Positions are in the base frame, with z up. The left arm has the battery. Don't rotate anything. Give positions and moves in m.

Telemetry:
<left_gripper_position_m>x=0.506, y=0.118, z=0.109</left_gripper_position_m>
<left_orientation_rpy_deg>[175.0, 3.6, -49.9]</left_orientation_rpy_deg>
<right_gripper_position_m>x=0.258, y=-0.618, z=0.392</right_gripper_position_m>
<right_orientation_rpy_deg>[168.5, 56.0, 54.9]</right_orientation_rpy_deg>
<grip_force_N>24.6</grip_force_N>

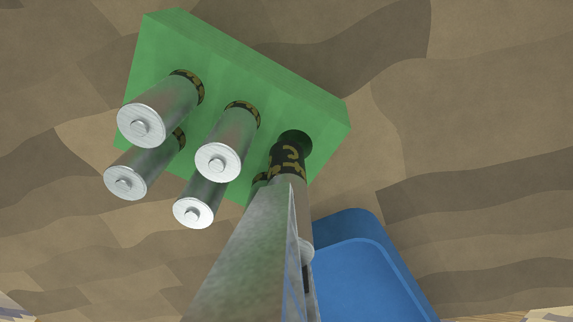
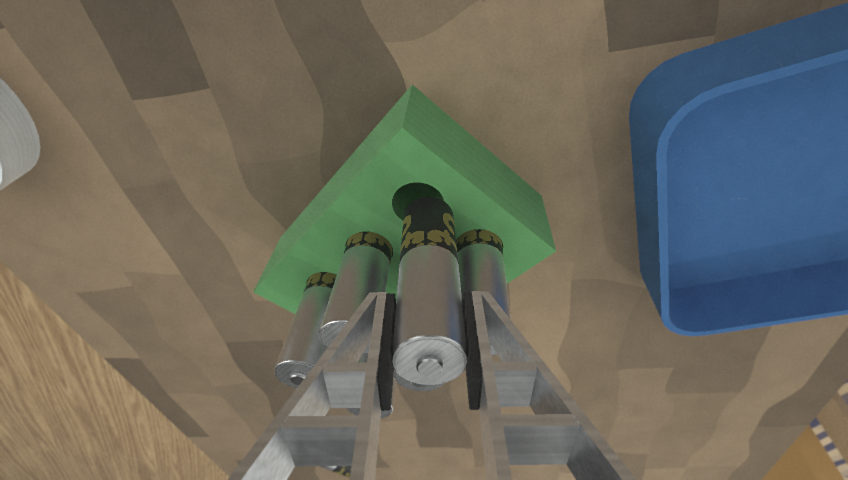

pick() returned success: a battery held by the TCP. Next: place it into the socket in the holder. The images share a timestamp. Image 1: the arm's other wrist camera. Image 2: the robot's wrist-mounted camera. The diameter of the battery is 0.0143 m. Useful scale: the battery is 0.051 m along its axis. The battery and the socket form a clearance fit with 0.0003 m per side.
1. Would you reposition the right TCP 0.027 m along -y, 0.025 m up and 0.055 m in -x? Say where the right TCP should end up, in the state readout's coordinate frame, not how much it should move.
x=0.203, y=-0.645, z=0.417

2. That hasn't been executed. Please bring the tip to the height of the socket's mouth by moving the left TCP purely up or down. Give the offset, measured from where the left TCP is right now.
x=0.000, y=0.000, z=-0.001
